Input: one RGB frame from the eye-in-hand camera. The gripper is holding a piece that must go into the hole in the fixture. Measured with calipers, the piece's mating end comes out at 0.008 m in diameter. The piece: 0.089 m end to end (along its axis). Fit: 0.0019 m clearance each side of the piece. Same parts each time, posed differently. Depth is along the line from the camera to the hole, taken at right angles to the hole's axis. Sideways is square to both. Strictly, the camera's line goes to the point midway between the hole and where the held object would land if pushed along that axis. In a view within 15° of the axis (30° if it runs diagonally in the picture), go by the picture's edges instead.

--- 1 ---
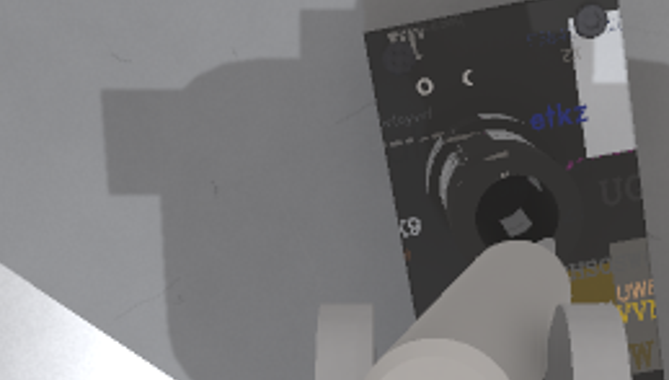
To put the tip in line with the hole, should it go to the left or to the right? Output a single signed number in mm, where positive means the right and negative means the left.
-3.9

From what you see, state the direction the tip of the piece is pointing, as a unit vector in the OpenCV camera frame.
[0.21, -0.28, 0.94]

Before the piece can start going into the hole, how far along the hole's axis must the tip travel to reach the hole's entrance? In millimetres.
Hard to tell when looking along the axis: roughly 0 to 13 mm. A look from the side would help.

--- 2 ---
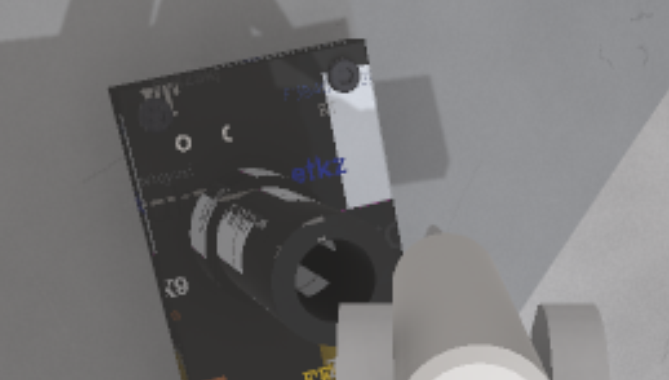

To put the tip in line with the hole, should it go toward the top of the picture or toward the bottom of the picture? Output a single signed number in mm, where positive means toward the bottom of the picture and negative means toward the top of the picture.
11.9

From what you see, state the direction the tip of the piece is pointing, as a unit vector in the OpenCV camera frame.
[0.00, -0.31, 0.95]

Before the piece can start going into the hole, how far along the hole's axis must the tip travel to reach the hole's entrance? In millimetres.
5.6 mm

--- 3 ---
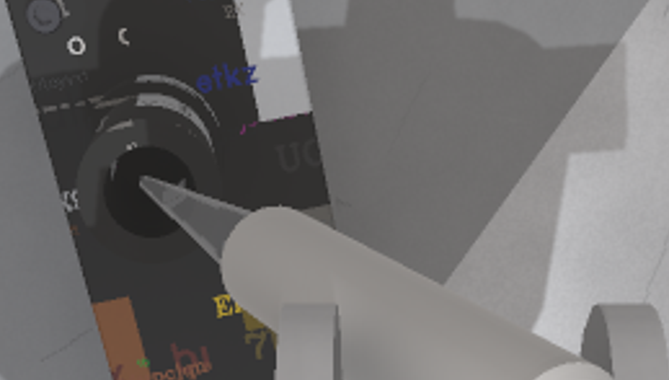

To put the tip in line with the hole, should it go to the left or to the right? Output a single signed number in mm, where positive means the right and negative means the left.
0.5

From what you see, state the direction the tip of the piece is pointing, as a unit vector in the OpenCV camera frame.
[-0.49, -0.37, 0.79]

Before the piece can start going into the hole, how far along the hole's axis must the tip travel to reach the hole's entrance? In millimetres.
Hard to tell when looking along the axis: roughly 0 to 7 mm. A look from the side would help.

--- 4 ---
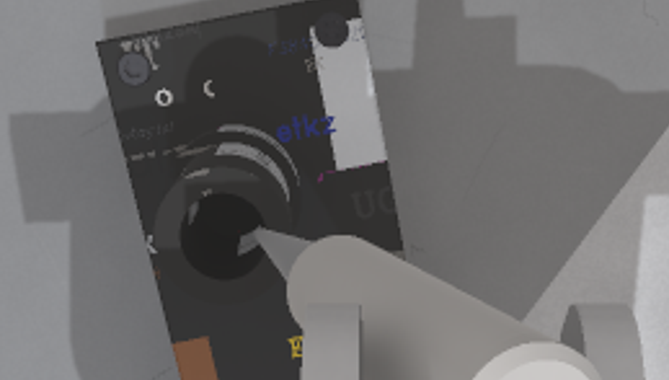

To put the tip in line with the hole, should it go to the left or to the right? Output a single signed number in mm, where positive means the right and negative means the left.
-4.9

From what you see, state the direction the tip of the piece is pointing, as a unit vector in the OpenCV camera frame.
[-0.31, -0.29, 0.90]

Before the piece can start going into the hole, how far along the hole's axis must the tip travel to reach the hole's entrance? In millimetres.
Hard to tell when looking along the axis: roughly 0 to 7 mm. A look from the side would help.
